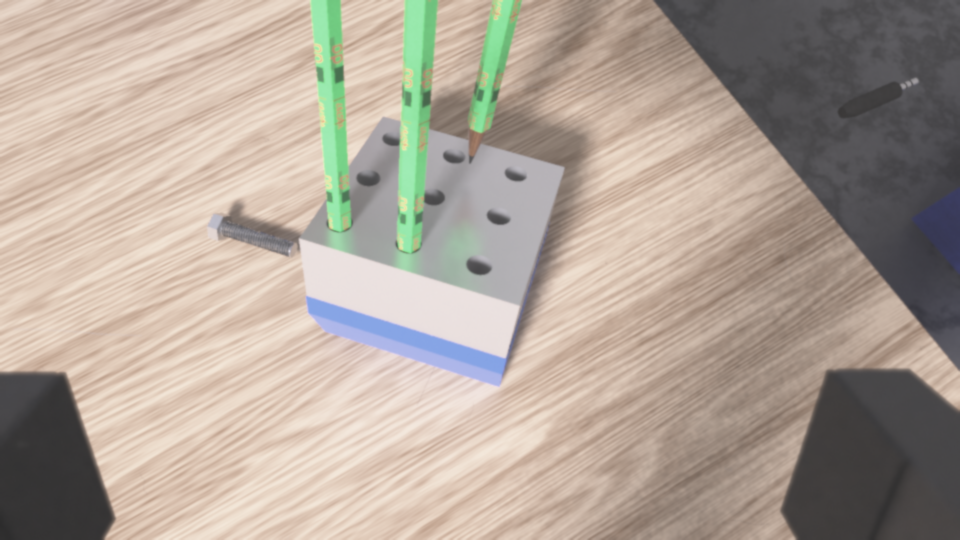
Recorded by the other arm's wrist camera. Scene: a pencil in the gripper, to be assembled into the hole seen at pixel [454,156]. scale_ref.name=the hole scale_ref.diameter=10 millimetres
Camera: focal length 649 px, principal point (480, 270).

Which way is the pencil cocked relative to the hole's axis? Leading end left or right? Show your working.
Leading end at (469, 163)
50 mm back along its center line: (492, 63)
If it were straight, that would be at (484, 56)
The difference has a component of 9.0 px right
At about 2.77 px/mm, that's 9.0 / 2.77 = 3.2 mm
Its rear end leans asin(3.2 / 50) = 4° that way, so its leading end points left
=> Left

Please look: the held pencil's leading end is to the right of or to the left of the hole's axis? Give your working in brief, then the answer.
Leading end at (469, 163), hole at (454, 156)
Gap along the axis ≈ 7.0 mm
Pushed straight in, it lands at (468, 175)
Its miss has a component of 16.4 px right
Scale that way ≈ 2.31 px/mm
Offset = 16.4 / 2.31 = 7.1 mm
=> Right

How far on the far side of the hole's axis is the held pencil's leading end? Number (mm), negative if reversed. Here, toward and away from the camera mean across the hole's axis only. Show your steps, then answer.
Leading end at (469, 163), hole at (454, 156)
Gap along the axis ≈ 7.0 mm
Pushed straight in, it lands at (468, 175)
Its miss has a component of 17.4 px to the near side
Scale that way ≈ 1.5 px/mm
Offset = 17.4 / 1.5 = 11.6 mm
=> -11.6

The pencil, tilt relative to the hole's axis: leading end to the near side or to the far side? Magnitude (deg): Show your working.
If it were straight, the pencil would be seen about 50° from end-on
It's seen about 47° from end-on
Its rear end leans 50 - 47 = 3° to the near side, so its leading end points to the far side
=> Far side, 3°
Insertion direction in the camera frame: [-0.12, 0.65, 0.75]
